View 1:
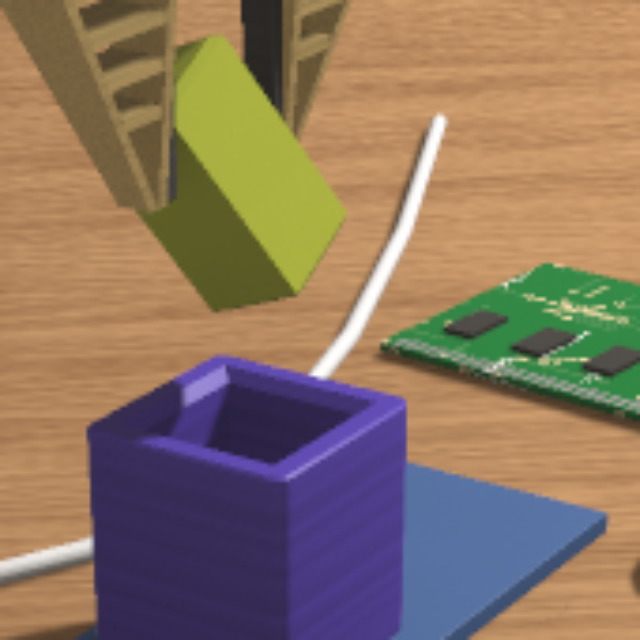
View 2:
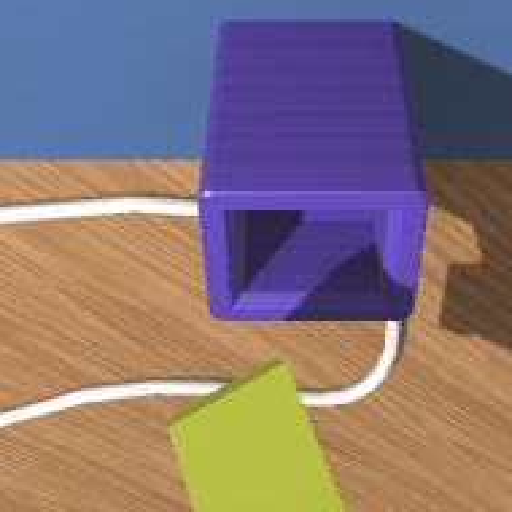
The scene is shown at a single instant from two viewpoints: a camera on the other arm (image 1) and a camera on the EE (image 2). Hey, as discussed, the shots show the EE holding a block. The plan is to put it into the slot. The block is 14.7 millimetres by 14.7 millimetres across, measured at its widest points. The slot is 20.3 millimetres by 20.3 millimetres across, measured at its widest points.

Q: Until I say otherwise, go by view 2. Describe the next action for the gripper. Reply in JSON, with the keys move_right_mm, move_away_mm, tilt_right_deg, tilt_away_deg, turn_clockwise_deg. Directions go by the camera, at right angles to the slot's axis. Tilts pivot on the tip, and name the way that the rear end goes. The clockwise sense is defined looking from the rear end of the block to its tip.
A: {"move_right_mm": 11.0, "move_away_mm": -2.3, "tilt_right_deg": -26, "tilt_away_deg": -23, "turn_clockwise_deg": 0}
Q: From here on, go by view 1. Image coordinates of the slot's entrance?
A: (248, 413)
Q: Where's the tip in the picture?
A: (283, 268)
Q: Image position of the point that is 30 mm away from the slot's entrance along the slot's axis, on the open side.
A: (245, 176)
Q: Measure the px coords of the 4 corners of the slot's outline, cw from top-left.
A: (135, 422), (228, 371), (360, 403), (270, 458)
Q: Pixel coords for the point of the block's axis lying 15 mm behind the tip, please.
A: (217, 177)
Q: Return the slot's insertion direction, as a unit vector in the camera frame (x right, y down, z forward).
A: [0.02, 0.85, 0.53]
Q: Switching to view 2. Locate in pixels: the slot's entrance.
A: (312, 262)
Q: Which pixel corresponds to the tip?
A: (224, 388)
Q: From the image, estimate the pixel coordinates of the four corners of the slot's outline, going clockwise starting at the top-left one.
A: (235, 217), (390, 217), (381, 303), (241, 303)
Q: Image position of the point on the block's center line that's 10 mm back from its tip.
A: (257, 481)
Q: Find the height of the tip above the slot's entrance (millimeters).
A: 15.1 mm
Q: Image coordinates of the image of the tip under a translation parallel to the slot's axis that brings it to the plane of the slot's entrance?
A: (233, 270)
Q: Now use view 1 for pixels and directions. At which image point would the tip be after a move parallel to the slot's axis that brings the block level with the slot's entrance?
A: (284, 381)
